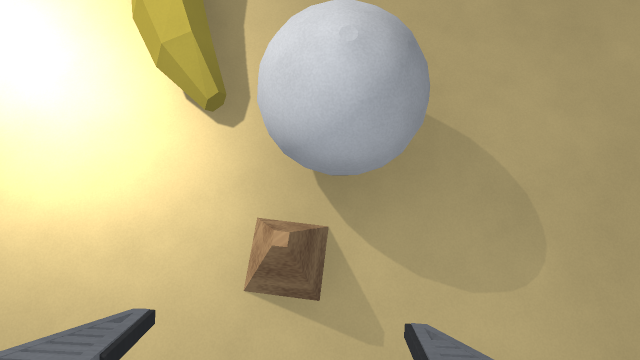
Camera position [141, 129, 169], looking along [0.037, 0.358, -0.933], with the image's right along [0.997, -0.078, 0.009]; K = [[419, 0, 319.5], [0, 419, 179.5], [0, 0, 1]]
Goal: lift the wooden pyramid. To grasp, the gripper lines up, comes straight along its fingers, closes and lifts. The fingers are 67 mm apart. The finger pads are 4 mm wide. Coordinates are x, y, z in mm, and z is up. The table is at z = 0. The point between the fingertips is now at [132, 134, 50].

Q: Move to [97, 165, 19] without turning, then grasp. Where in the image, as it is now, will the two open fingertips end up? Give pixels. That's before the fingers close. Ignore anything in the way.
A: [94, 241] and [279, 251]

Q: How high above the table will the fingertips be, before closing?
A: 19 mm

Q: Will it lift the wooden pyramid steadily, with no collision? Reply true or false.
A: false

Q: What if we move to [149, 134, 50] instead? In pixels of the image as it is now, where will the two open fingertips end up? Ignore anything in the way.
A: [221, 311] and [468, 324]
